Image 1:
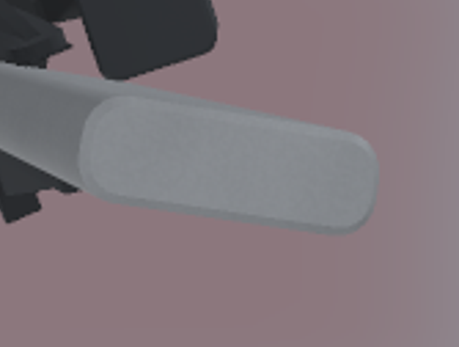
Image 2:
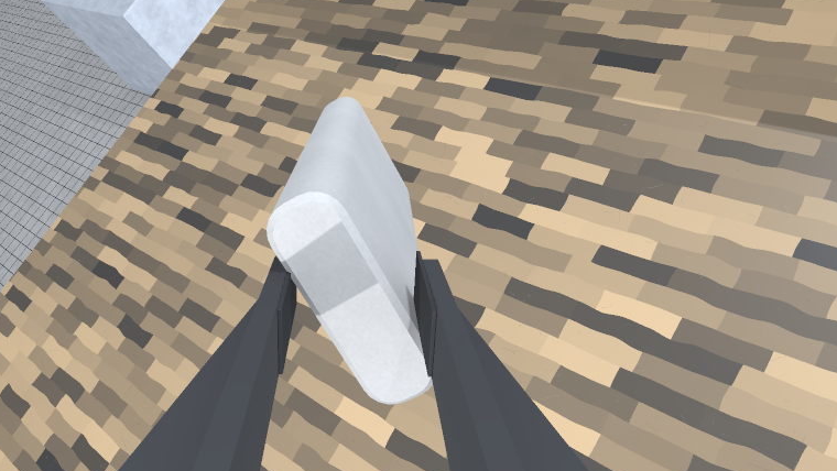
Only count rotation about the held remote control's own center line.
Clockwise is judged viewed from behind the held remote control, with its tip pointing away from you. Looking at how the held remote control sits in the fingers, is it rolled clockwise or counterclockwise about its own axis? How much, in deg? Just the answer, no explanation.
Counterclockwise, 31.0°
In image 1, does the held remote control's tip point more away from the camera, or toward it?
Toward
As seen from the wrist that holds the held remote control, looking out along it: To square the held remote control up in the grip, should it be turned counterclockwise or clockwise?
Clockwise
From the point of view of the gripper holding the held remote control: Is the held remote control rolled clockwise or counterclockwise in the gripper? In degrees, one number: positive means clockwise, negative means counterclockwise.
-31.0
